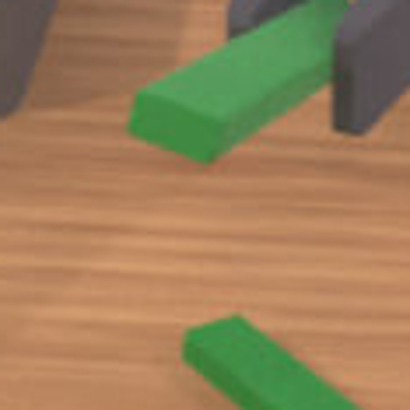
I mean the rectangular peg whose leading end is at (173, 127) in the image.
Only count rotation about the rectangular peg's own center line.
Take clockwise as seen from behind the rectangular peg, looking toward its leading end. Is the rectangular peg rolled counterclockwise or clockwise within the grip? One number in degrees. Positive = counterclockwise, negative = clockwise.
11
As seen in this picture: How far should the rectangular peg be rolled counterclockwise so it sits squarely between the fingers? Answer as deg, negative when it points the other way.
11
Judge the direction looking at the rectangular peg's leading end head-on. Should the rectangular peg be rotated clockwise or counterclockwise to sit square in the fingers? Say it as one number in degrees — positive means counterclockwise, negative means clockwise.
11
